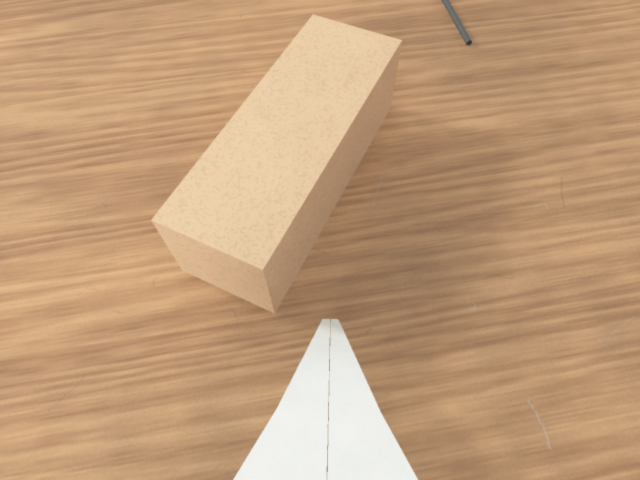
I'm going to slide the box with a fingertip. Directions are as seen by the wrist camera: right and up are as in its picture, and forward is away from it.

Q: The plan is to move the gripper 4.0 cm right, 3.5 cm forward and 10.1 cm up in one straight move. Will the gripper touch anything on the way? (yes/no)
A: no
